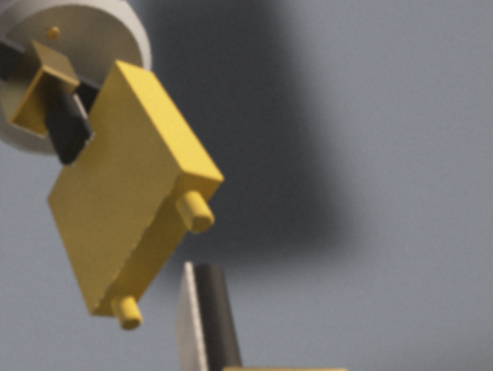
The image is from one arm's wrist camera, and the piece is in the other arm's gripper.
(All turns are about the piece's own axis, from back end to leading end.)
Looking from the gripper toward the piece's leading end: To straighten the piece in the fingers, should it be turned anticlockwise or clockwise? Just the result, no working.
anticlockwise
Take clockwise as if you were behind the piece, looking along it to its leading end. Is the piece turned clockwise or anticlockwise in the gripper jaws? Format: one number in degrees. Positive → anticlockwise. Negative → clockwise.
-8
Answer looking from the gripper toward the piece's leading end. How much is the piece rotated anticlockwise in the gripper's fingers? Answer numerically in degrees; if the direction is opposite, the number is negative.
-8
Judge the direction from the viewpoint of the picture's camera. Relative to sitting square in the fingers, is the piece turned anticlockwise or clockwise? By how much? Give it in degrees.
8 deg anticlockwise
